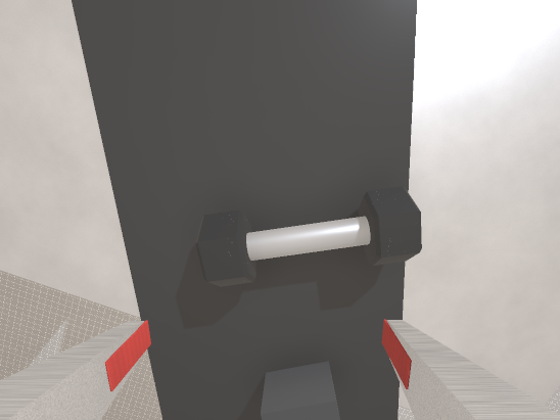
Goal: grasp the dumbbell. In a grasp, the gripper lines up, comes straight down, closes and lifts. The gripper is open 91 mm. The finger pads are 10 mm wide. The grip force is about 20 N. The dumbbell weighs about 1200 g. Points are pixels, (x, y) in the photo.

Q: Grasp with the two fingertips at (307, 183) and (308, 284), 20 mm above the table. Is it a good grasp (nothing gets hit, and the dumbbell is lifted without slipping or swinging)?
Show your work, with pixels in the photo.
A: Way in: clear.
The fingers overlap it by 20 mm from their tips.
Width at the pads: 25 mm
Once gripped, the pads press on it about 5° from head-on.
Weight: about 1200 g
Center of mass: (307, 238), 1 mm horizontally from the middle of where it's gripped
The pads can hold that.
Answer: Yes.
